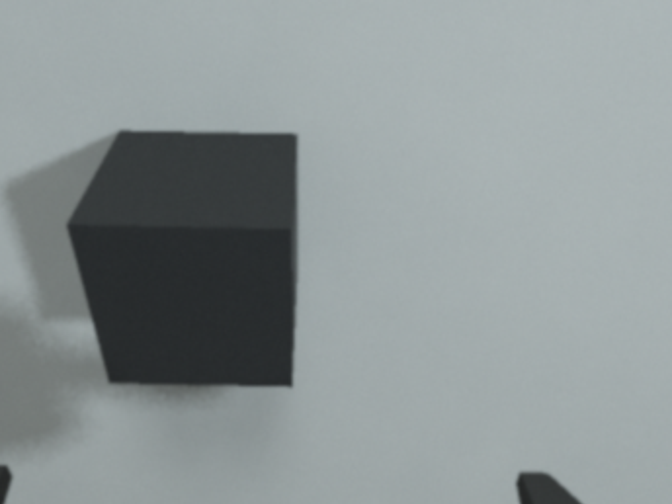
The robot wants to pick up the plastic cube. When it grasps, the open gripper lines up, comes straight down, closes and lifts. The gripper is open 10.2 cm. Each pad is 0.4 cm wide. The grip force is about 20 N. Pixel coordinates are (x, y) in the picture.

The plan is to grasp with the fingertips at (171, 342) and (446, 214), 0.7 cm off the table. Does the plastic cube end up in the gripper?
No
